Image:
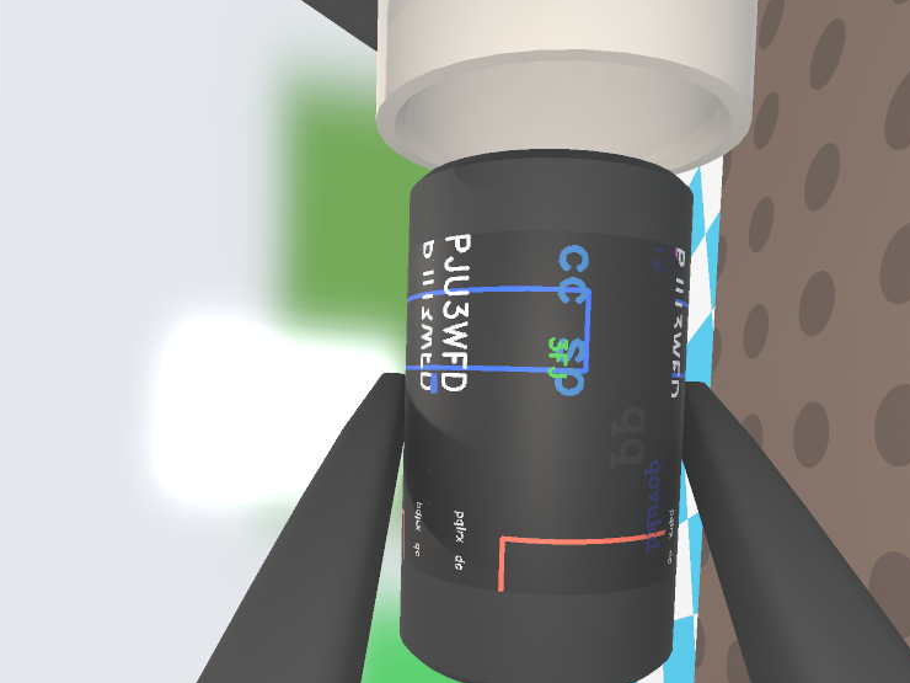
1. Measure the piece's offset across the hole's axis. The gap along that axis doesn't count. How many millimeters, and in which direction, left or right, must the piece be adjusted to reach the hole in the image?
1.4 mm, right
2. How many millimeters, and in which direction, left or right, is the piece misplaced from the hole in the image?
1.4 mm, left
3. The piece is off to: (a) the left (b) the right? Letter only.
a
